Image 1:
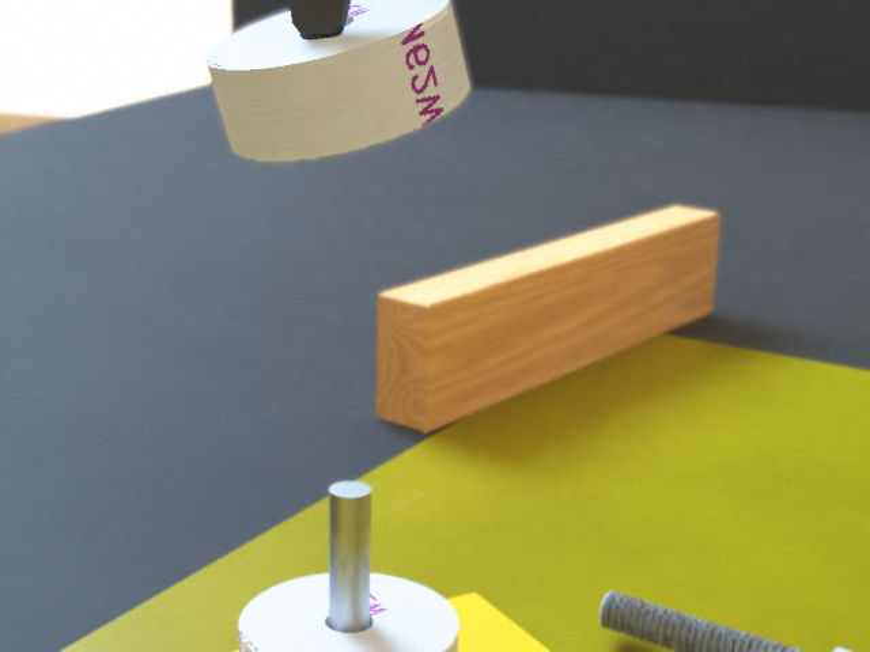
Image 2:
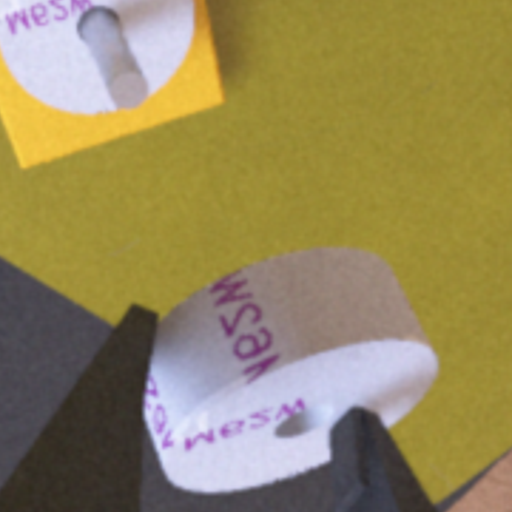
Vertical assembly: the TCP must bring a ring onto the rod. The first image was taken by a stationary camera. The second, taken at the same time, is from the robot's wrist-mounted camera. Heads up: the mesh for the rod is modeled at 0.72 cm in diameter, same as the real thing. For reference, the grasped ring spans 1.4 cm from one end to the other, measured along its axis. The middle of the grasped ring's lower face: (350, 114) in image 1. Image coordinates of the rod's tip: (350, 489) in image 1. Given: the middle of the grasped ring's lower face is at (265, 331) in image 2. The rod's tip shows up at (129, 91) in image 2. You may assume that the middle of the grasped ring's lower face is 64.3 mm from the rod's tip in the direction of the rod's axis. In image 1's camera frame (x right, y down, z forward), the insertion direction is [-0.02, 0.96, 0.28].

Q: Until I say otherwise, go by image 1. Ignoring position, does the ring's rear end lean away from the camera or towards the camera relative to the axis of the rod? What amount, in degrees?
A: Towards, 8°
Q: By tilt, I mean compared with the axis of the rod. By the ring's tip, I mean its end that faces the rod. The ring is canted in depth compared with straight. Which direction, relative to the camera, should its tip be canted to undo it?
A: Toward the camera
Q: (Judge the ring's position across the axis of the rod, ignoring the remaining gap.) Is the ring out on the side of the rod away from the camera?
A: No
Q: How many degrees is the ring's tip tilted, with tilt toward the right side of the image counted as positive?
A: 15°
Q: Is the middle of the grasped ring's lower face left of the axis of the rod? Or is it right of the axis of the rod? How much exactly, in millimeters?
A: Left, 0.4 mm
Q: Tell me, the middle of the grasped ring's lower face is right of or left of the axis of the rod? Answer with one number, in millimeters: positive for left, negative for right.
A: 0.4
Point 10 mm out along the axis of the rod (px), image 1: (350, 434)
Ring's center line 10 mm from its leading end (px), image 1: (334, 53)
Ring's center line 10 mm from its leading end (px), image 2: (292, 393)
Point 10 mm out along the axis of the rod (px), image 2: (143, 120)
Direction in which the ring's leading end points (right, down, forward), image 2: [-0.36, -0.82, 0.44]
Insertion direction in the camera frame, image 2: [-0.33, -0.65, 0.68]
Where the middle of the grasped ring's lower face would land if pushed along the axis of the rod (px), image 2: (147, 95)
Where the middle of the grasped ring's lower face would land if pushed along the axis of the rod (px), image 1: (347, 497)
